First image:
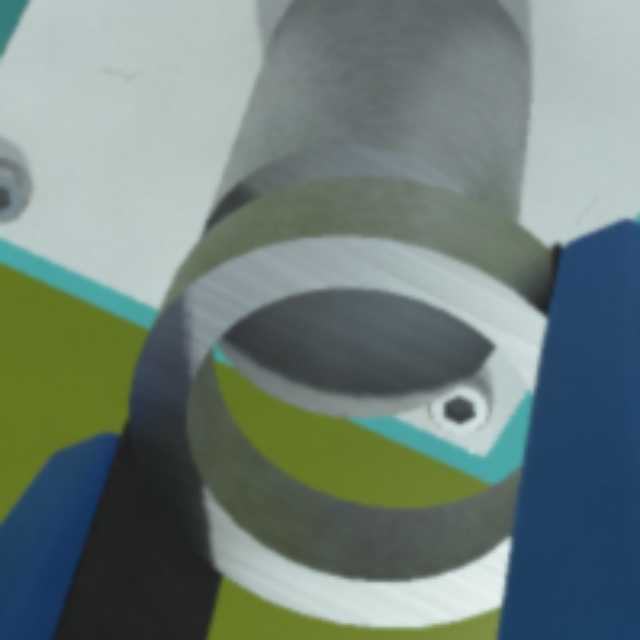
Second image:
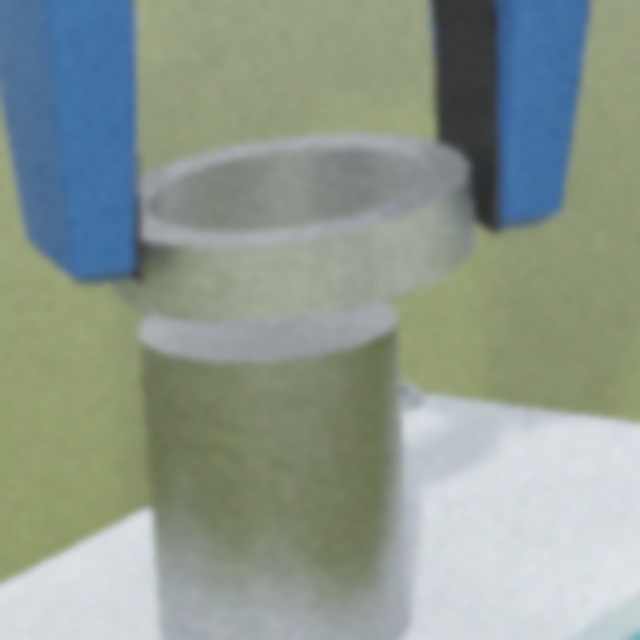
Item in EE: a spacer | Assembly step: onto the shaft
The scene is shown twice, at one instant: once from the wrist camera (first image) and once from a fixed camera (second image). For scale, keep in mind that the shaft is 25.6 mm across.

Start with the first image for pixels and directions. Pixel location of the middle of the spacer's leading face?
[384, 369]
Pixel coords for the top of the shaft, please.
[352, 285]
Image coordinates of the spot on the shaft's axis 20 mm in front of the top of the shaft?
[314, 457]
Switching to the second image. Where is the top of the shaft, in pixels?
[267, 323]
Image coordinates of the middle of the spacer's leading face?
[294, 263]
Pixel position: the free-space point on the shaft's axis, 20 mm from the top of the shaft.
[255, 125]
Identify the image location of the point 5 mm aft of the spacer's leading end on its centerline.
[288, 214]
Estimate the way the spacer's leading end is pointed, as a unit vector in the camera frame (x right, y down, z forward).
[0.14, 0.91, 0.38]
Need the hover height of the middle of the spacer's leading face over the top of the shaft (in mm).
6.8
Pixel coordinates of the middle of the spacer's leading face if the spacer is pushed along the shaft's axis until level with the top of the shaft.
[298, 330]
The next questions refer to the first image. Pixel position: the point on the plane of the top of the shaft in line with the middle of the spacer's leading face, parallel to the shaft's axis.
[394, 314]
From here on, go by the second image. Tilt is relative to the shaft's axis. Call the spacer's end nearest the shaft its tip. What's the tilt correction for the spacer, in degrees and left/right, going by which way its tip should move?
4° left
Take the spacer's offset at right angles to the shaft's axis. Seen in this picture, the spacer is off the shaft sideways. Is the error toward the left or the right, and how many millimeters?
Toward the right, 3.0 mm
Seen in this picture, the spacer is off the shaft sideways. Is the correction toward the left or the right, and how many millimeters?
Toward the left, 3.0 mm
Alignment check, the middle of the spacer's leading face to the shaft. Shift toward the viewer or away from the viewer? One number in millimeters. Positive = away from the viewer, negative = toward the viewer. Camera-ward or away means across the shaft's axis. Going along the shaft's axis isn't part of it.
3.1
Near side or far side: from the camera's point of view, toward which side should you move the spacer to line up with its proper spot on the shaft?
Far side
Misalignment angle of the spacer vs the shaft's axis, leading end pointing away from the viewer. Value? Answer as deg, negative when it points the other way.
1
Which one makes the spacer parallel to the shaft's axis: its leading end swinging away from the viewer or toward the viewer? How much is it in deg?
1° toward
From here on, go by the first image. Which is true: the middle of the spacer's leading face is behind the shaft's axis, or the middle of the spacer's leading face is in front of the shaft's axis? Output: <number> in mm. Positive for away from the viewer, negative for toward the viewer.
2.0
